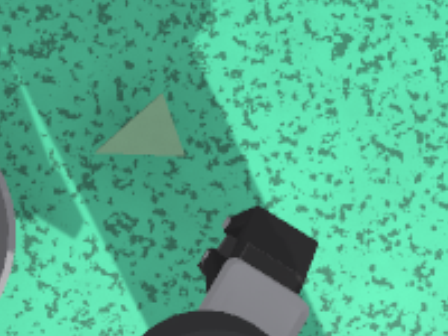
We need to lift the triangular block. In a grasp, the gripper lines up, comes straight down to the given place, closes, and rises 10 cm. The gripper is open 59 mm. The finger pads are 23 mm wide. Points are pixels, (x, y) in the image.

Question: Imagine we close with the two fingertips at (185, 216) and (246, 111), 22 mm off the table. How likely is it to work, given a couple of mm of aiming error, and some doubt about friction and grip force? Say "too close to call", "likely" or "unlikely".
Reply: unlikely
